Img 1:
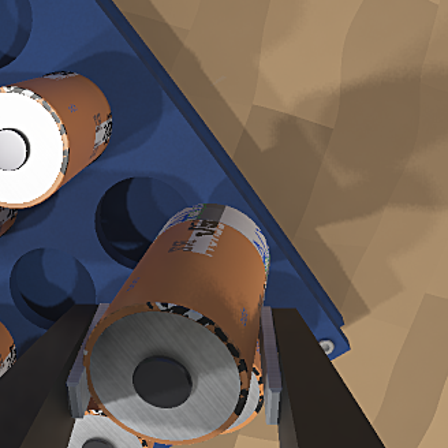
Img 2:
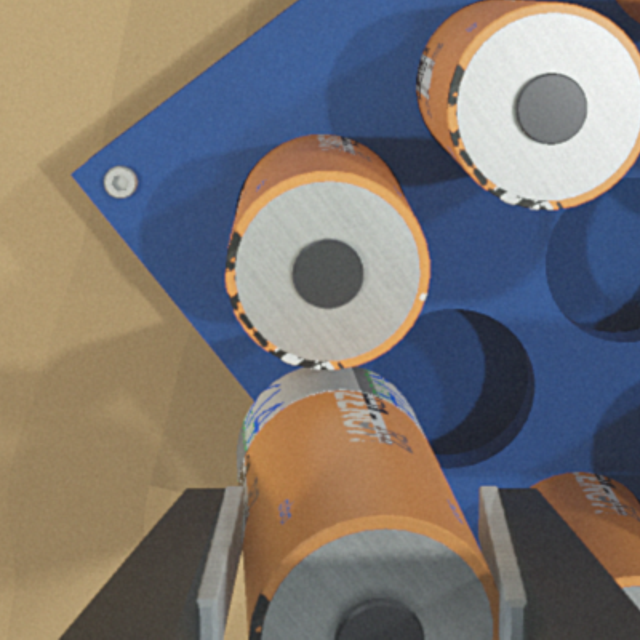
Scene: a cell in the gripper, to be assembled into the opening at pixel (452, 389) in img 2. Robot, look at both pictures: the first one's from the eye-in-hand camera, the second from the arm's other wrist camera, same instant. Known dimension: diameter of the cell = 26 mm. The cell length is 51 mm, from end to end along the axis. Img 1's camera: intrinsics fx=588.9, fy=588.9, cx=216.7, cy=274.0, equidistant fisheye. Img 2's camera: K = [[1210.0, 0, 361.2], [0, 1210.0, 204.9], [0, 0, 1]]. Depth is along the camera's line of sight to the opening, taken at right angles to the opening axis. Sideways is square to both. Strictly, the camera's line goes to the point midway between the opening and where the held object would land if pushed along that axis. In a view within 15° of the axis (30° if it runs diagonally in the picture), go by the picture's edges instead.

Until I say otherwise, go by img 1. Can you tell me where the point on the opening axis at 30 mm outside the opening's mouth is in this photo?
(117, 268)
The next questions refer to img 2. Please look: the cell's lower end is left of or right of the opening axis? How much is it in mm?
Left, 20 mm
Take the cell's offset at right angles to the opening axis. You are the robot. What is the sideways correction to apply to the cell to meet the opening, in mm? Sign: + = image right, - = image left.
+20 mm
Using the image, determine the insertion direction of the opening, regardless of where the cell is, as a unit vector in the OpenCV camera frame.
[-0.06, -0.18, 0.98]
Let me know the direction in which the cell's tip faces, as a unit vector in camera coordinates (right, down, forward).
[-0.12, -0.18, 0.98]
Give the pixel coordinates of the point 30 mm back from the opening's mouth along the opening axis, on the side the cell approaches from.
(480, 462)
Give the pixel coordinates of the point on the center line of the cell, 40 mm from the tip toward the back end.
(365, 590)
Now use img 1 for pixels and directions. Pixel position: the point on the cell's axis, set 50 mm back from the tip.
(163, 380)
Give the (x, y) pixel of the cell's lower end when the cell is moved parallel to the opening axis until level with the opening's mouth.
(219, 225)
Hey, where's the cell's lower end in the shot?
(212, 258)
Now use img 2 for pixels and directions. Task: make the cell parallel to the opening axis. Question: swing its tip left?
No
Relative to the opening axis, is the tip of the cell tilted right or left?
Left
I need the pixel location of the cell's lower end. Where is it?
(329, 451)
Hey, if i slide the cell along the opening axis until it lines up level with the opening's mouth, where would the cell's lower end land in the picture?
(324, 395)
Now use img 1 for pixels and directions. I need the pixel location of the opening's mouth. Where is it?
(143, 225)
